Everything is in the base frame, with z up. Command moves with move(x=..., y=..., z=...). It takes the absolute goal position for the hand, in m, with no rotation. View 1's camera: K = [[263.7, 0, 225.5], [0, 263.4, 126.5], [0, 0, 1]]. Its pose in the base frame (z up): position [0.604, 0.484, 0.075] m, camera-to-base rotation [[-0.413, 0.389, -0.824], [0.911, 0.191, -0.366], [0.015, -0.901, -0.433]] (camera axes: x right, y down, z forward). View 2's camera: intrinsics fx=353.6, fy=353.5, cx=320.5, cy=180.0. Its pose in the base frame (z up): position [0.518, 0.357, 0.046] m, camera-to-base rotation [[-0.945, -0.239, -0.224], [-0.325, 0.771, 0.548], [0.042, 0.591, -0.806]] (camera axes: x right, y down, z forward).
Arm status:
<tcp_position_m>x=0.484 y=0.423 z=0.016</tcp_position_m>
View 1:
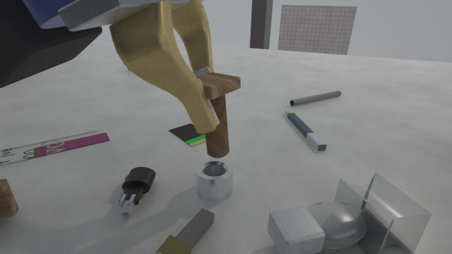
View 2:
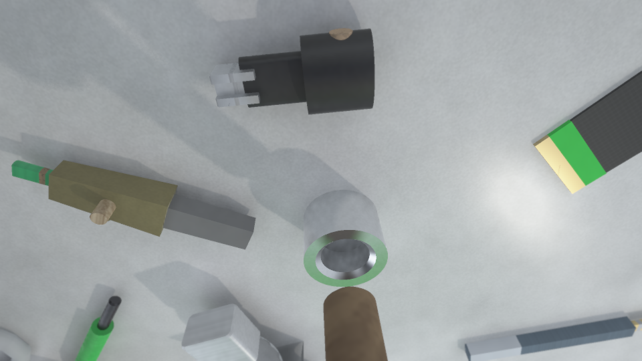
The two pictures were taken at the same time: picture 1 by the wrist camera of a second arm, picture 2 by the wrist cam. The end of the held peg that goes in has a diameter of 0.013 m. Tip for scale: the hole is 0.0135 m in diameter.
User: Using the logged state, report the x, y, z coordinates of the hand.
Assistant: x=0.484 y=0.423 z=0.016
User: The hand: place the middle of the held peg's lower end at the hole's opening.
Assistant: move(x=0.485, y=0.421, z=0.005)
